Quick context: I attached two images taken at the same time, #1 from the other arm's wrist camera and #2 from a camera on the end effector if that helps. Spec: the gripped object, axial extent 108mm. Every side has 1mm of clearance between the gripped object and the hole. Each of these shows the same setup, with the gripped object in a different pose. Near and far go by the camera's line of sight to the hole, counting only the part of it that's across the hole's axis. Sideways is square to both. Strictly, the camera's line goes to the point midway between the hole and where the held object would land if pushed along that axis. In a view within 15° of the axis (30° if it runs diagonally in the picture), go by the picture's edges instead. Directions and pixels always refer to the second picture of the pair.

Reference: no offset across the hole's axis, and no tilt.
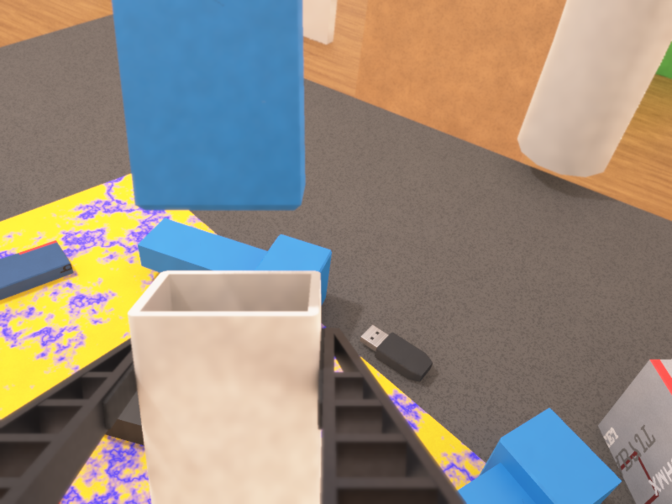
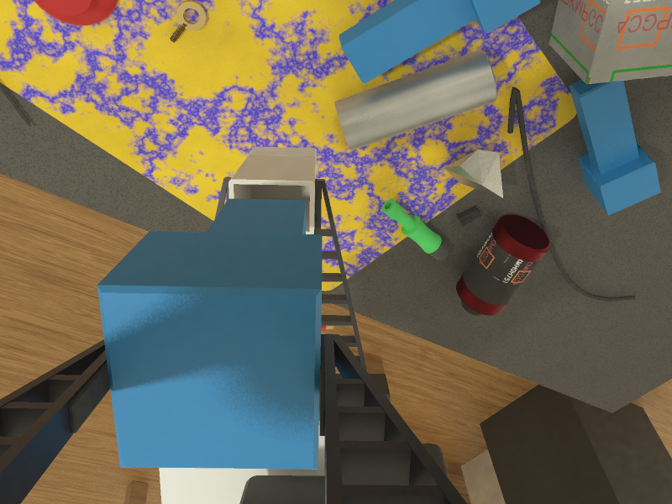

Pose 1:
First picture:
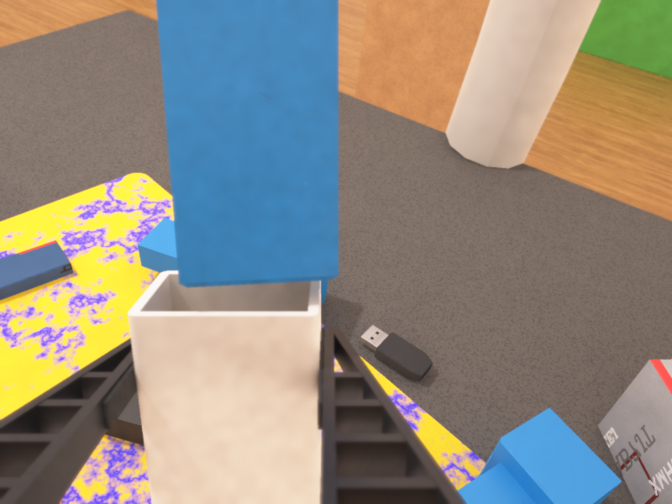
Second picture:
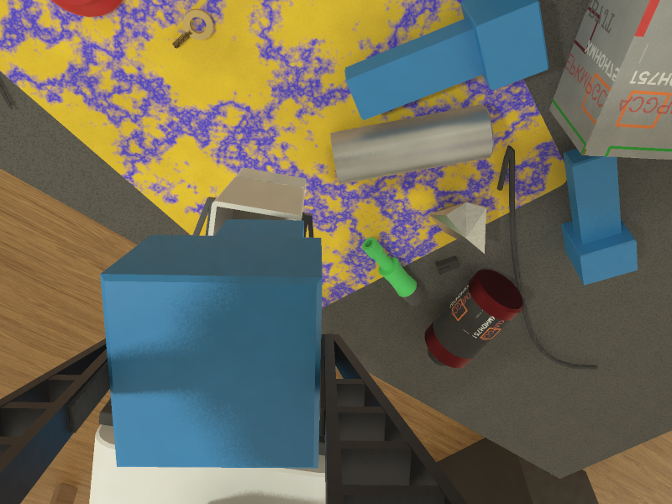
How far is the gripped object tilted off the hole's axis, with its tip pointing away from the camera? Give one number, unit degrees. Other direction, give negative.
3
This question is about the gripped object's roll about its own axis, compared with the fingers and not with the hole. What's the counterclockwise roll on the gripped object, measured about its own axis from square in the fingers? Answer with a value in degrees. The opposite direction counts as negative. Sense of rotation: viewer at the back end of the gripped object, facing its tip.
0
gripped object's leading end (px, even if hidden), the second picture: (266, 241)
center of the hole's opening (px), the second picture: (253, 237)
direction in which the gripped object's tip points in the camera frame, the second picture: [-0.02, -0.25, 0.97]

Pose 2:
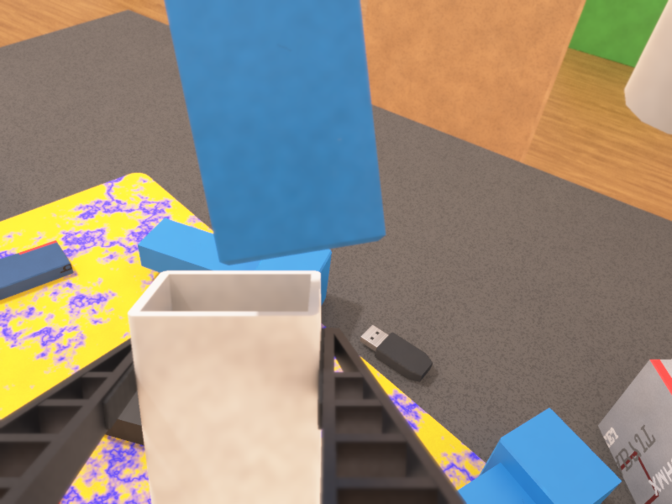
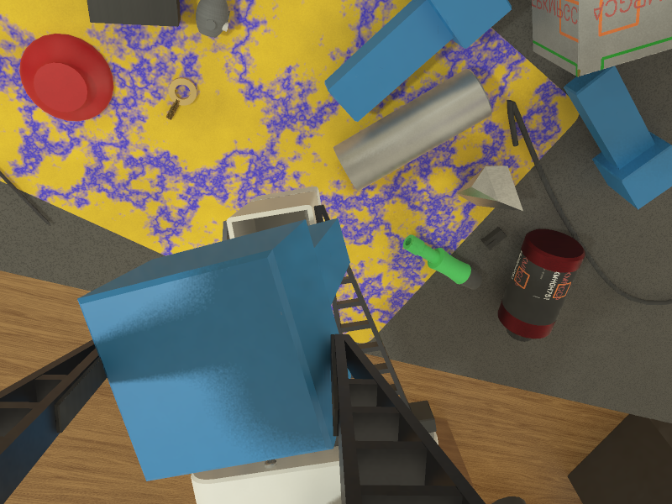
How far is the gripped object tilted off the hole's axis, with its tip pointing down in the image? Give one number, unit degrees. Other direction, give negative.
-1
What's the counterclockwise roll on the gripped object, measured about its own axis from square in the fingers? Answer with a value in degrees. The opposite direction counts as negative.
17
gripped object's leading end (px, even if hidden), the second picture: (308, 248)
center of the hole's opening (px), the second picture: (273, 239)
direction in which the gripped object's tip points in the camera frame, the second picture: [0.14, -0.23, 0.96]
